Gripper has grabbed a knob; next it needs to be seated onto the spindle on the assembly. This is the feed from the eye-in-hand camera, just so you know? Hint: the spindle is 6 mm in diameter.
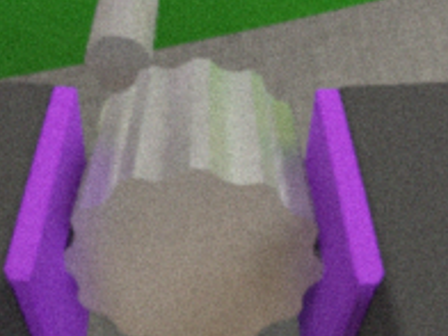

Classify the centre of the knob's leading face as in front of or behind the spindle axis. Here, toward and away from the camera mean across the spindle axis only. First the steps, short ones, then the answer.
Leading end at (196, 149), spindle at (117, 62)
Gap along the axis ≈ 7.6 mm
Pushed straight on, it lands at (196, 91)
Its miss has a component of 22.2 px away from the viewer
Scale that way ≈ 8.39 px/mm
Offset = 22.2 / 8.39 = 2.6 mm
Answer: Behind
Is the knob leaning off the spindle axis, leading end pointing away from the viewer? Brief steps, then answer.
If it were straight, the knob would be seen about 45° from end-on
It's seen about 35° from end-on
Its back end leans 45 - 35 = 10° toward the viewer, so its leading end points away from the viewer
Answer: Yes
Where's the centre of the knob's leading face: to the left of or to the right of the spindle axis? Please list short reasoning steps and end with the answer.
Leading end at (196, 149), spindle at (117, 62)
Gap along the axis ≈ 7.6 mm
Pushed straight on, it lands at (196, 91)
Its miss has a component of 81.6 px to the right
Scale that way ≈ 10.91 px/mm
Offset = 81.6 / 10.91 = 7.5 mm
Answer: Right
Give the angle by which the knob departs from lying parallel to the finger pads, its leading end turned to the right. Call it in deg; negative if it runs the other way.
+1
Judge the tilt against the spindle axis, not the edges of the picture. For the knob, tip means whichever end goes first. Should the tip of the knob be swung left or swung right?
It should be swung left.
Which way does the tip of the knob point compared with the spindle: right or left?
Right
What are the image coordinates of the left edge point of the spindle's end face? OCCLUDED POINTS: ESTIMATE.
(84, 59)
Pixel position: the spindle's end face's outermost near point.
(118, 35)
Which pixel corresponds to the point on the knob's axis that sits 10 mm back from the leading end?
(193, 228)
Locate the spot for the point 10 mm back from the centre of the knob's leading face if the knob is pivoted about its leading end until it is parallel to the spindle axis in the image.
(195, 244)
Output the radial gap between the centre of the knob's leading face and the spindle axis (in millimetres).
7.9 mm
